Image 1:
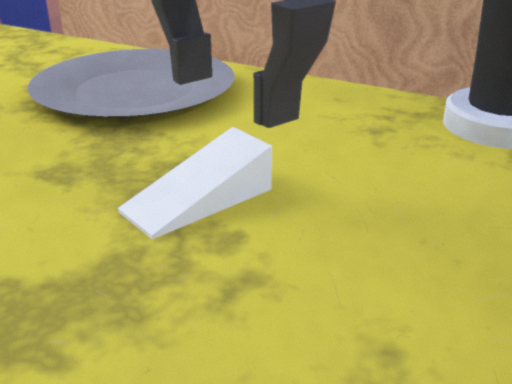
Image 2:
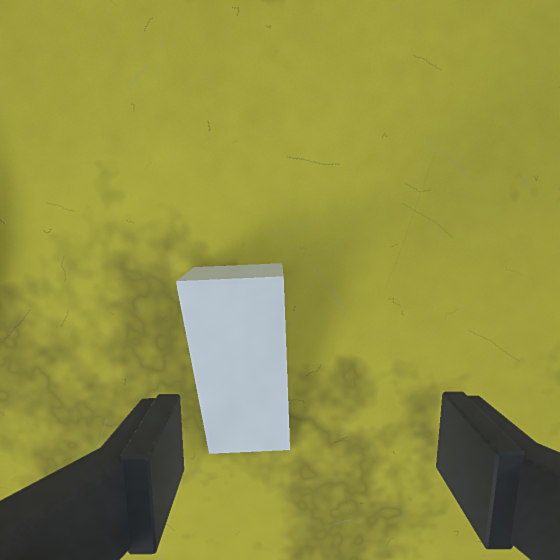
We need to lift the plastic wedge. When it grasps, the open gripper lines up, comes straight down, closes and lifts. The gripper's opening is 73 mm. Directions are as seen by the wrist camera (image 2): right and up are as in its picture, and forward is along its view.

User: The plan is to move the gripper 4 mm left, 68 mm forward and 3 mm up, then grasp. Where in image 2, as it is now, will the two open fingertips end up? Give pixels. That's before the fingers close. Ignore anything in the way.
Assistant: (211, 368) and (369, 367)

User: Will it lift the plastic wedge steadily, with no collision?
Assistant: No.
